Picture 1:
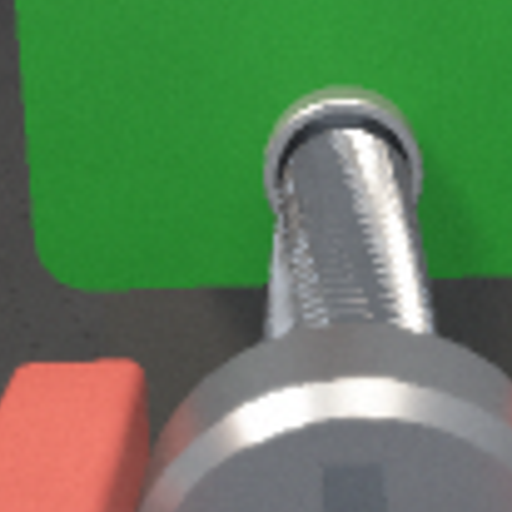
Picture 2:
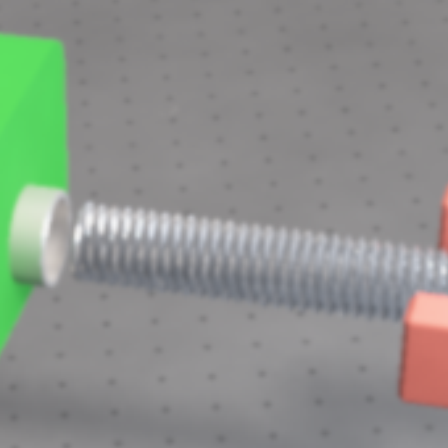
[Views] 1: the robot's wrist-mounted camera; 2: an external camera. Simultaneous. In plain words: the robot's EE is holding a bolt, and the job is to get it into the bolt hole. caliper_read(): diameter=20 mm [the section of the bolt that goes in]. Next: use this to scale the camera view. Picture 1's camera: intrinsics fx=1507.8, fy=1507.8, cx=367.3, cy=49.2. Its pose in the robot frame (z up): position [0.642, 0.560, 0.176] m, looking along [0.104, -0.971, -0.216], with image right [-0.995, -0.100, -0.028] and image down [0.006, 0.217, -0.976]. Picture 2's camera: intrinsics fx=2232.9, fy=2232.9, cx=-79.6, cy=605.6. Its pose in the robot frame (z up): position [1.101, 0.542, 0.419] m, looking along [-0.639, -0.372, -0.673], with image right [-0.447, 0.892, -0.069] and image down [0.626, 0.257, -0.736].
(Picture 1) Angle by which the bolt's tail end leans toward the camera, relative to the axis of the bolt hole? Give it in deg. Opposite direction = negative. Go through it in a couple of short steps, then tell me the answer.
Tip at (345, 190)
50 mm back along its center line: (349, 320)
If it were straight, that would be at (352, 321)
The difference has a component of 1.1 px toward the camera
At about 8.04 px/mm, that's 1.1 / 8.04 = 0.1 mm
Its tail end leans asin(0.1 / 50) = 0° that way
=> 0
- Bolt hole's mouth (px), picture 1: (344, 177)
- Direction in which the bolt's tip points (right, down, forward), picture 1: [-0.02, -0.21, 0.98]
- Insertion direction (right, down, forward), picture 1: [-0.03, -0.21, 0.98]
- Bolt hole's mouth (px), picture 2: (57, 239)
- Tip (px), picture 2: (81, 242)
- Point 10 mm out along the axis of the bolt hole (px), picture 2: (95, 244)
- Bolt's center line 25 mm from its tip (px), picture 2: (178, 255)
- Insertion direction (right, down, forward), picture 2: [-0.94, -0.17, 0.29]
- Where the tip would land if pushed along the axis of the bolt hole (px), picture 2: (57, 239)
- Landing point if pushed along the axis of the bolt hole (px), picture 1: (345, 177)
